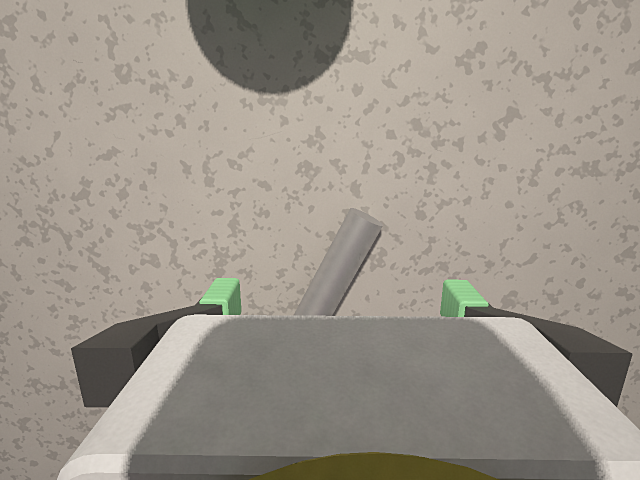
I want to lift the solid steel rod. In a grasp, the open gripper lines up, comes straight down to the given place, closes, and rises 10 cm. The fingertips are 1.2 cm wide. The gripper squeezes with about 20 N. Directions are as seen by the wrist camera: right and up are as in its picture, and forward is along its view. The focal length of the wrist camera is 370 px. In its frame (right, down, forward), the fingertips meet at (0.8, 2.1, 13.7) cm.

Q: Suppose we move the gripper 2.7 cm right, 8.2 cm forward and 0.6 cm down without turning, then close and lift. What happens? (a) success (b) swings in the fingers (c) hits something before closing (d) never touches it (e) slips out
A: c

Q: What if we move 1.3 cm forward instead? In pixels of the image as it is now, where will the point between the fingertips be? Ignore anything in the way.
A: (338, 291)

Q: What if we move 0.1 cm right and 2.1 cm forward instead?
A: (339, 289)
